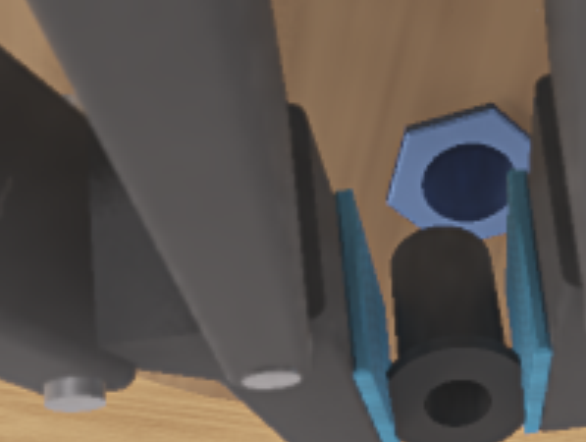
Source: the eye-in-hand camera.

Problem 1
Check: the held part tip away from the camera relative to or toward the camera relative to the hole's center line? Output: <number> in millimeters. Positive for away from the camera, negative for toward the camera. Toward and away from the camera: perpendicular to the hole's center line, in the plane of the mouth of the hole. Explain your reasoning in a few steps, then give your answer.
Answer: Leading end at (441,265), hole at (469,183)
Gap along the axis ≈ 24.4 mm
Pushed straight in, it lands at (426,152)
Its miss has a component of 37.2 px toward the camera
Scale that way ≈ 6.02 px/mm
Offset = 37.2 / 6.02 = 6.2 mm
So: -6.2
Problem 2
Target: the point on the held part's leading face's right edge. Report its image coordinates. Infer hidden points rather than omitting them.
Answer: (491,258)
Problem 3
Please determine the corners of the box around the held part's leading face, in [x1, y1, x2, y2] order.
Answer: [390, 225, 491, 304]
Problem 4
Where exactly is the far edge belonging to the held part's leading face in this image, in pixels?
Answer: (447,303)
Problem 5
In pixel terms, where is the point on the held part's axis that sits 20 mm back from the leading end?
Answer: (455,380)
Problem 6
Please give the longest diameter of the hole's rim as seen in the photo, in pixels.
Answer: 96 px
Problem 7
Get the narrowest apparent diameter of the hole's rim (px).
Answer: 78 px
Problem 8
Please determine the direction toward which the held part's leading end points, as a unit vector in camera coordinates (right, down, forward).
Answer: [-0.11, -0.71, 0.69]
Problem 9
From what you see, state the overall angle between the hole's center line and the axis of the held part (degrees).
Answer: 1 degree
